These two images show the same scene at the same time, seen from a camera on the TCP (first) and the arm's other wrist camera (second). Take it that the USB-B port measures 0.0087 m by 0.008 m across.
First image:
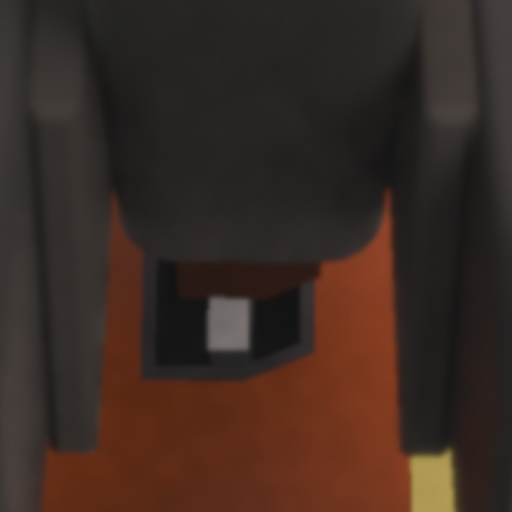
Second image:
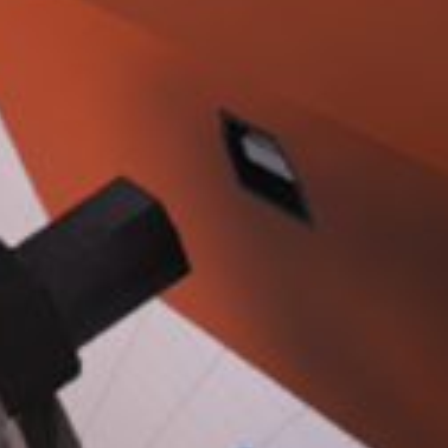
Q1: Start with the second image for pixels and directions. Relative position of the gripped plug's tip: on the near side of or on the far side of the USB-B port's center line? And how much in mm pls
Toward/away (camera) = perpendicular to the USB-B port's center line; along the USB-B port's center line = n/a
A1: 0 mm
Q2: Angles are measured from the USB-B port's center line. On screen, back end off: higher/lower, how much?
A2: Higher, 2°
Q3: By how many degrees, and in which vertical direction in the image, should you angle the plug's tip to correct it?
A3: 2° up
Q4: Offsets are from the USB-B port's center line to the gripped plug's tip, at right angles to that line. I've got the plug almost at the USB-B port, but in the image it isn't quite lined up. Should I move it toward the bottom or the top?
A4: bottom
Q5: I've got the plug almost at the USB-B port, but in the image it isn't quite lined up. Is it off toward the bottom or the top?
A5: top
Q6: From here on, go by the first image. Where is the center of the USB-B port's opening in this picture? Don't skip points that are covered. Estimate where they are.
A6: [228, 289]
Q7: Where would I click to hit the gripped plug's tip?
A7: [250, 225]
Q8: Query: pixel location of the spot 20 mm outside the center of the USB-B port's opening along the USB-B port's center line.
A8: [215, 191]
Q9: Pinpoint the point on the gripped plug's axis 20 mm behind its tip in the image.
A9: [252, 102]
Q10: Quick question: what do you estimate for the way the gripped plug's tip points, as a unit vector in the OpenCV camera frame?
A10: [0.01, 0.33, 0.94]
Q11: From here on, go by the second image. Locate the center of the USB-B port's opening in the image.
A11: [261, 165]
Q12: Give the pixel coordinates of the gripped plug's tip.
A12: [154, 219]
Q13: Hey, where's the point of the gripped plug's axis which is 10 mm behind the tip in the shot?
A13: [55, 286]
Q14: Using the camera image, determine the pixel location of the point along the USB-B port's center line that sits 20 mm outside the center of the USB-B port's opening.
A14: [70, 306]
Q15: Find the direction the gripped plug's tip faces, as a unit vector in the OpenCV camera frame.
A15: [0.82, -0.56, 0.09]
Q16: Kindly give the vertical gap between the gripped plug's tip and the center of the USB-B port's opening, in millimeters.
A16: 10 mm
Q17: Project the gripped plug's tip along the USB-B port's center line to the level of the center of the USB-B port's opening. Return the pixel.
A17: [249, 148]
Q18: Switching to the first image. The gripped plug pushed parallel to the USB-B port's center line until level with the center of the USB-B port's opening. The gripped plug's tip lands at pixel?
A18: [255, 273]
